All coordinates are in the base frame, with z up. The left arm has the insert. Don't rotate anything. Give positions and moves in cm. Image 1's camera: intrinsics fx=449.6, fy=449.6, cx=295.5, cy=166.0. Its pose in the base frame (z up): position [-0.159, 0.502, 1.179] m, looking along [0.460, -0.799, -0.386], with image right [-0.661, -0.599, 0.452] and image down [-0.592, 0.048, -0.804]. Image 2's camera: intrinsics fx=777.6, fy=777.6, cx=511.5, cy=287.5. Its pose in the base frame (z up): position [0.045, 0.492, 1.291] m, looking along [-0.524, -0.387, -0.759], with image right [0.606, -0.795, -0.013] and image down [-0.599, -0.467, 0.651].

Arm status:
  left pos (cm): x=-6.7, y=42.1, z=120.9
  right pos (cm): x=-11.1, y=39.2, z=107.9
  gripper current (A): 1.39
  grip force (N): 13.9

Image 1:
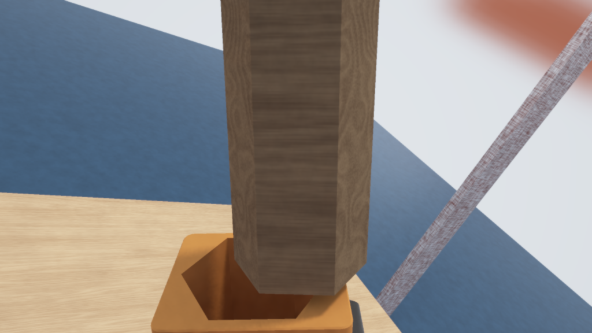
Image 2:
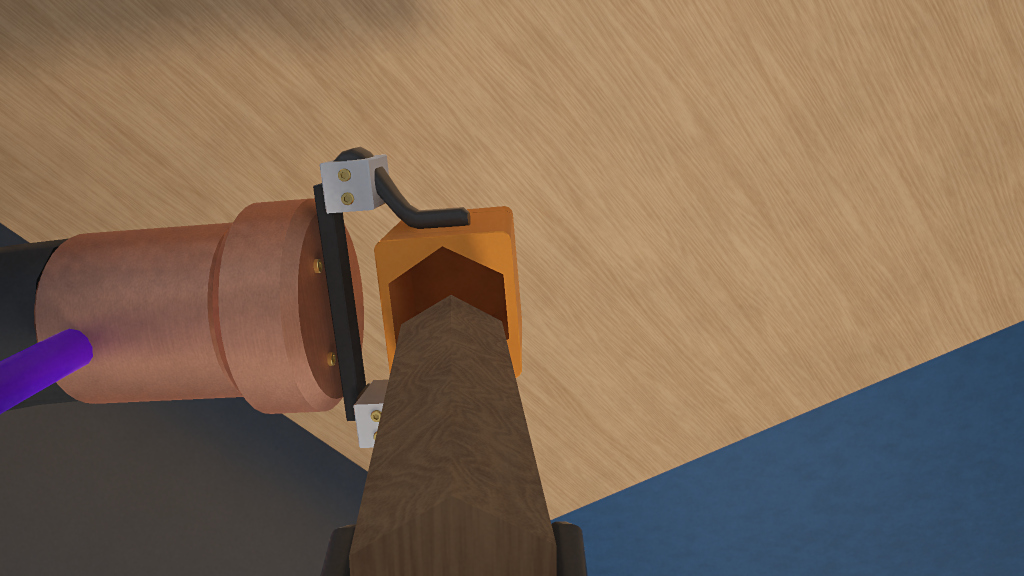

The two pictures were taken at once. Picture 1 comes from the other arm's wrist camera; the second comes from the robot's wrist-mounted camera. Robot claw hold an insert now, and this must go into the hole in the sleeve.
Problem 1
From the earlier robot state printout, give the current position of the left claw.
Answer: x=-6.7, y=42.1, z=120.9
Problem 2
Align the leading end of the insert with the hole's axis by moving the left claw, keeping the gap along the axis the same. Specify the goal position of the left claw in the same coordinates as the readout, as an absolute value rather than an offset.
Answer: x=-5.9, y=42.9, z=120.3
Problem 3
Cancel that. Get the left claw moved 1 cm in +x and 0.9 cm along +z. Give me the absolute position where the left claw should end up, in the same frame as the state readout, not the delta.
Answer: x=-5.7, y=42.1, z=121.8
